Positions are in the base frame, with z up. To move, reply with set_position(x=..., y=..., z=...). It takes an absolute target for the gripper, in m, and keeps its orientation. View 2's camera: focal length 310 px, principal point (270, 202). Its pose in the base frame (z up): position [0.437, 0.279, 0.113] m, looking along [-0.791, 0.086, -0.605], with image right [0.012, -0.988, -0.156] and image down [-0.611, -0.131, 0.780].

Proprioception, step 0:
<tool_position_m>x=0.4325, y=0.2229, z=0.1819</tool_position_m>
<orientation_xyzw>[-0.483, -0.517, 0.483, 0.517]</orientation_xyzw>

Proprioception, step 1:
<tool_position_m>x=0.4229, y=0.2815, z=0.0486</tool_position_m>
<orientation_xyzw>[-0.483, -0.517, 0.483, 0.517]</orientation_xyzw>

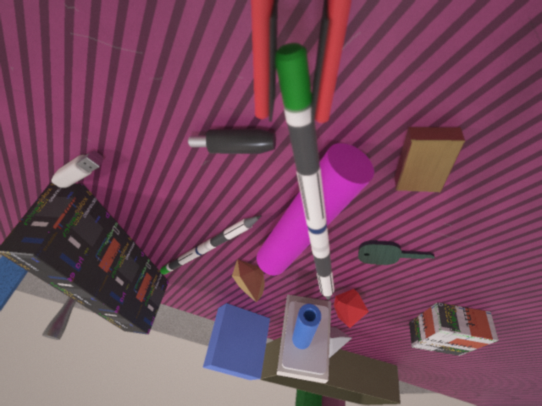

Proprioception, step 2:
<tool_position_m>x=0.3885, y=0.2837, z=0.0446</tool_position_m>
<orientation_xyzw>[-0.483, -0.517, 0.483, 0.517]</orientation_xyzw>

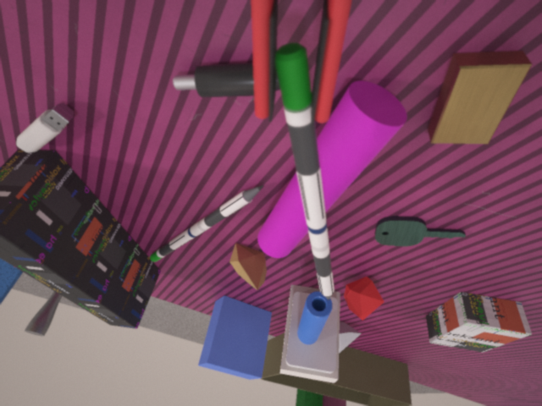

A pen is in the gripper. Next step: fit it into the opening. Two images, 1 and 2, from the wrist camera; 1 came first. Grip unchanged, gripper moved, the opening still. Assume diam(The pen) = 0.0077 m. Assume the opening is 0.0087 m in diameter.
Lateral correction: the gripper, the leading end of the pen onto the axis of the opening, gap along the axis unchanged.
set_position(x=0.3885, y=0.2879, z=0.0440)

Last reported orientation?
[-0.483, -0.517, 0.483, 0.517]

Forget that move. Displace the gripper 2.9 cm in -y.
set_position(x=0.3885, y=0.2547, z=0.0446)
